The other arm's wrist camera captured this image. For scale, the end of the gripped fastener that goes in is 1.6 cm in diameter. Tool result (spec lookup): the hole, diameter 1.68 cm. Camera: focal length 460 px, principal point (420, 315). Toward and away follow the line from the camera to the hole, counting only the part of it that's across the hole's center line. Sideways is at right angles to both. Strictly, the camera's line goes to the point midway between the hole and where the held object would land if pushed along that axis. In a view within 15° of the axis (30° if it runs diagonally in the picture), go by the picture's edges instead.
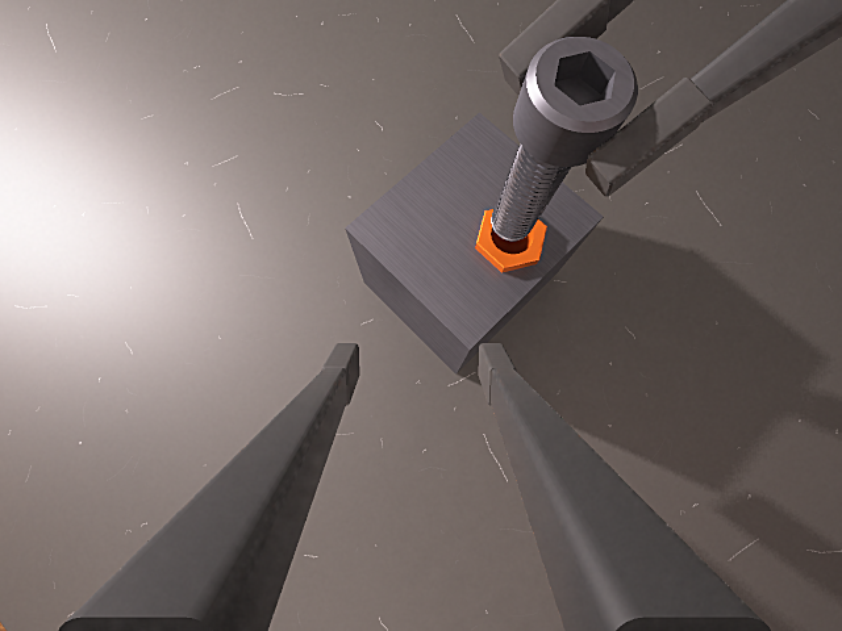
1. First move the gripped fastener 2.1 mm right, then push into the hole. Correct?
Yes. It's already straight, so go ahead.

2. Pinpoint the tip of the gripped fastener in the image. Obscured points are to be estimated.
(511, 222)

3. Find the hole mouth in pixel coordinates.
(512, 234)

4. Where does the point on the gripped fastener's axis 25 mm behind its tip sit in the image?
(528, 188)

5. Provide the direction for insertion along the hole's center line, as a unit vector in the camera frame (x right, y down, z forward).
[0.00, 0.26, 0.97]

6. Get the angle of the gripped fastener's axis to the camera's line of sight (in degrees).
28

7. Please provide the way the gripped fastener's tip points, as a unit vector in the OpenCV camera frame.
[-0.03, 0.23, 0.97]

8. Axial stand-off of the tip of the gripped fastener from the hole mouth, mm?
9.6 mm

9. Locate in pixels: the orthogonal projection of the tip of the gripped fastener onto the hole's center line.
(517, 223)

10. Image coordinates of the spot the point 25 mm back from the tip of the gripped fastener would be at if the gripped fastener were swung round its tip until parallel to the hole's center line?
(526, 186)

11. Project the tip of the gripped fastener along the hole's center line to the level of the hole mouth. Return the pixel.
(506, 233)
